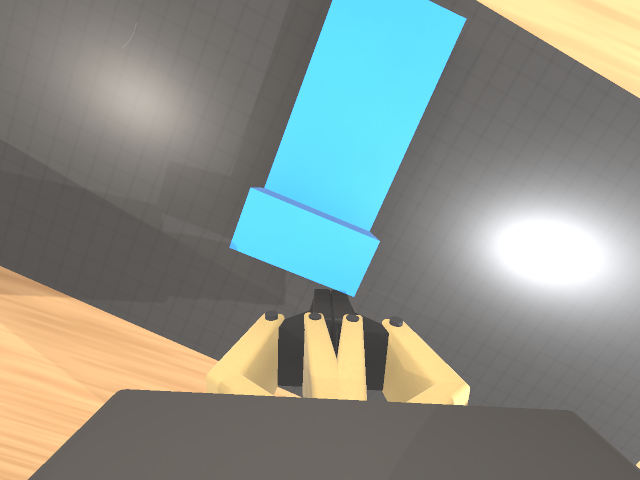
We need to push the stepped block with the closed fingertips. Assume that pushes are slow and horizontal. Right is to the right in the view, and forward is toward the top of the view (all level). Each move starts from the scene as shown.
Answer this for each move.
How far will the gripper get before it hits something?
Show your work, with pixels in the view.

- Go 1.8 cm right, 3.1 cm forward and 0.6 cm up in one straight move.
Path of the gripper's tip: [329, 314] to [374, 253]
Height above the table: 2.7 cm to 3.3 cm
After 0.3 cm, a finger hits the stepped block at [354, 295].
Answer: About 0.3 cm

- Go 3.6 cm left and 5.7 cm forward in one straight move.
Path of the gripper's tip: [329, 314] to [246, 189]
Height above the table: 2.7 cm to 2.7 cm
After 0.3 cm, a finger hits the stepped block at [354, 296].
Answer: About 0.3 cm
